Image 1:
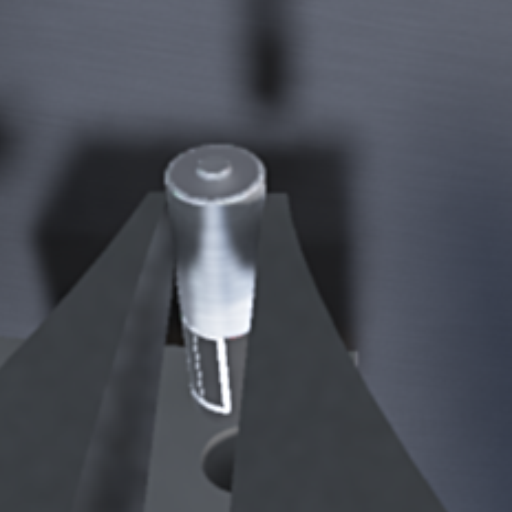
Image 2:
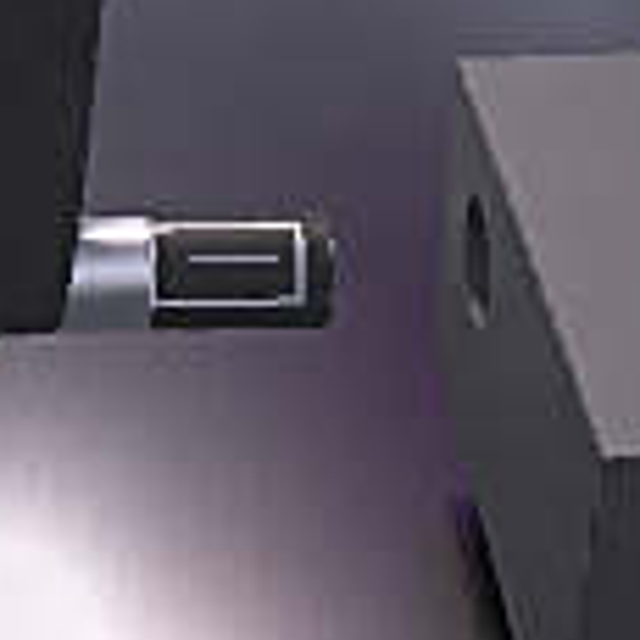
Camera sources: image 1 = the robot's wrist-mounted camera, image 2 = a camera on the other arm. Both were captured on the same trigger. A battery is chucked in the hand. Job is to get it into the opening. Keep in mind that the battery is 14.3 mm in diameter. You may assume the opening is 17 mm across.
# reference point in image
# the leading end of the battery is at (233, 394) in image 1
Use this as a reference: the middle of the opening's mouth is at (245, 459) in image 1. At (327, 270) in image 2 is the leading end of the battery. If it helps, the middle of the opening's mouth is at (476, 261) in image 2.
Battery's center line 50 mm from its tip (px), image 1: (214, 171)
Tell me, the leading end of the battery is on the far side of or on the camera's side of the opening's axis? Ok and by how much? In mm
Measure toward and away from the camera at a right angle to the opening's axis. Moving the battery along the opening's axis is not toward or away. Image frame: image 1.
Camera's side, 0.4 mm
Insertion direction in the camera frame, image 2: [1.00, -0.05, 0.06]
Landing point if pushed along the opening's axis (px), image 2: (478, 263)
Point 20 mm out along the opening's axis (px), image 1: (240, 390)
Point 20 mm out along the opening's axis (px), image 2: (322, 269)
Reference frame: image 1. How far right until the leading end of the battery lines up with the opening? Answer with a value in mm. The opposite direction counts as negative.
+1.2
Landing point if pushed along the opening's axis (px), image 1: (239, 461)
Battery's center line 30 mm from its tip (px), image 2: (90, 275)
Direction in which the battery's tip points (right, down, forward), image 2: [1.00, -0.02, 0.08]
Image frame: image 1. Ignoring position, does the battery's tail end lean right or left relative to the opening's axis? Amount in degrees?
0°
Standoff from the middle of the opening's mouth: 19.5 mm
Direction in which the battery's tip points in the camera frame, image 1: [0.00, 0.84, 0.54]
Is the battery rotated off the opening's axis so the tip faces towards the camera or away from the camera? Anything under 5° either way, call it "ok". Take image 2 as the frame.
ok
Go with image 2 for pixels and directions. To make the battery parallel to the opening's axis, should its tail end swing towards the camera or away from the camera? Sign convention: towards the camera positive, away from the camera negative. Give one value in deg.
-1
